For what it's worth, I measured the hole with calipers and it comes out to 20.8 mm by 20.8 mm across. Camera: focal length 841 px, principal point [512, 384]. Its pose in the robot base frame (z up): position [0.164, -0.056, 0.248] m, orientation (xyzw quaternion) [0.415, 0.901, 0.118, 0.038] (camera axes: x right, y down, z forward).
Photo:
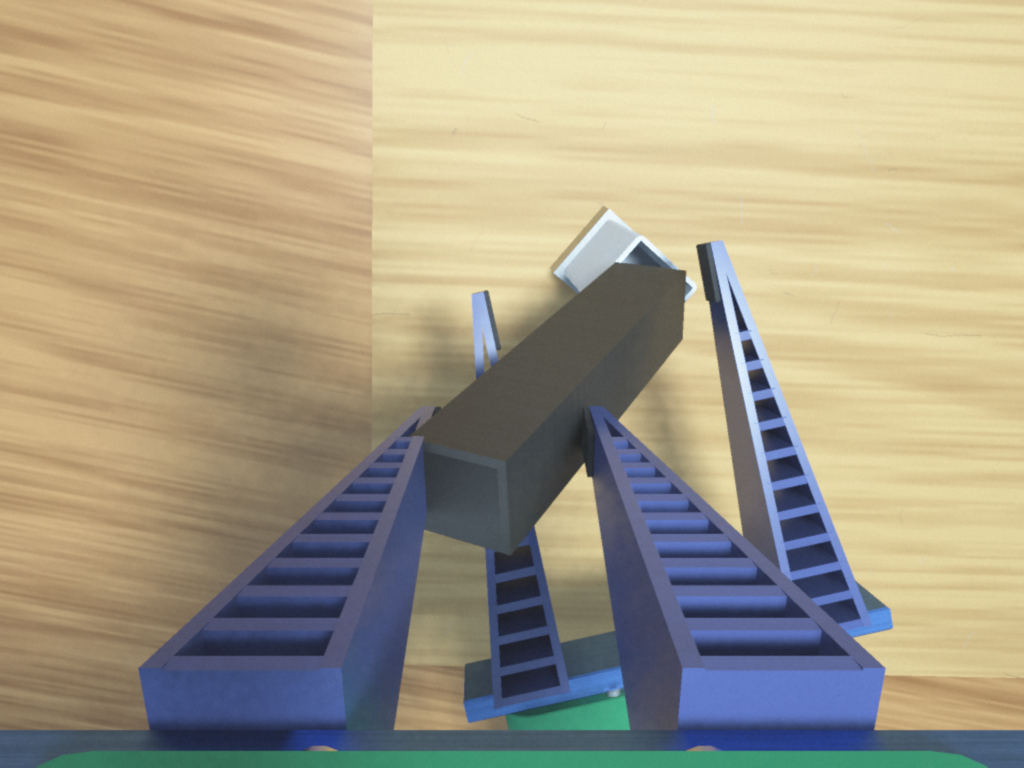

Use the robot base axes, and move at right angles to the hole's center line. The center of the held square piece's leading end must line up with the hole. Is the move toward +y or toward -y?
-y
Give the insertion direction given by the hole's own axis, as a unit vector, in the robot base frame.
[0.00, -0.08, -1.00]
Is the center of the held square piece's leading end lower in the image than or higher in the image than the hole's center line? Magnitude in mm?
1 mm lower
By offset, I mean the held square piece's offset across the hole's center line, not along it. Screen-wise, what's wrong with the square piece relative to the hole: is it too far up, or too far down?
It's too far down on the screen.
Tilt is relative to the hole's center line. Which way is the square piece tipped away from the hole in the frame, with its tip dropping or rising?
rising
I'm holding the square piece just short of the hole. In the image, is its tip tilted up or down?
Up
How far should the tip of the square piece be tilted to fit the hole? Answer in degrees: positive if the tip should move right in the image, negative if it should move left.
-33°
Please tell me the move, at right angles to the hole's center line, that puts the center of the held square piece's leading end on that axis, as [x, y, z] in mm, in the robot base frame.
[0.0, -1.1, 0.1]
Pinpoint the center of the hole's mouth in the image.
[642, 292]
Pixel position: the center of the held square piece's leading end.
[650, 299]
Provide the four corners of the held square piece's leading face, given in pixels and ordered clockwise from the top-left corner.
[620, 264], [683, 272], [680, 333], [619, 324]
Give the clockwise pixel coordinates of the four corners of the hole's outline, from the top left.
[640, 239], [693, 287], [643, 342], [590, 297]
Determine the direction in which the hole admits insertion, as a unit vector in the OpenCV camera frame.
[-0.09, -0.29, 0.95]
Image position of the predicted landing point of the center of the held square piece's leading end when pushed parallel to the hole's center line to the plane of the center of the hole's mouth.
[644, 294]
